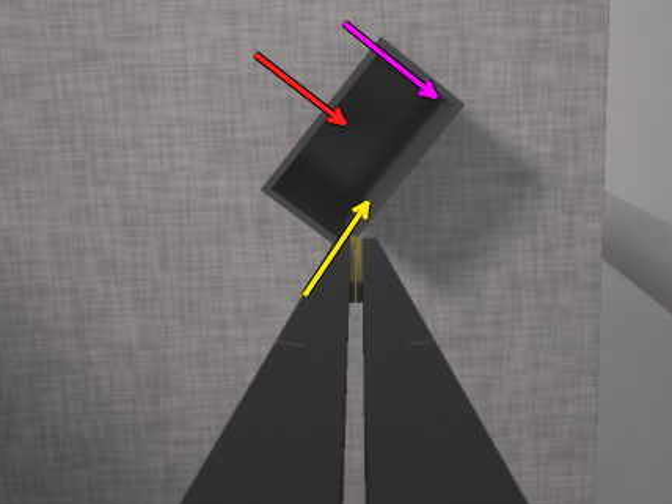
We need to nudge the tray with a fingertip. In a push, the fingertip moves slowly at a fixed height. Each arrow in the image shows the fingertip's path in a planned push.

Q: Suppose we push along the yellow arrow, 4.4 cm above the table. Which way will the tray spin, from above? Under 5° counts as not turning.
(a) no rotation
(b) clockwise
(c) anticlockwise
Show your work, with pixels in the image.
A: The push goes from [305, 293] to [367, 203].
In the image, it goes mostly up.
The center of mass is at [361, 137]. Projected to the push's height, it's at [362, 143].
The push's line passes right of the center of mass.
Pushing up, right of the center of mass, turns it counterclockwise.
Answer: c
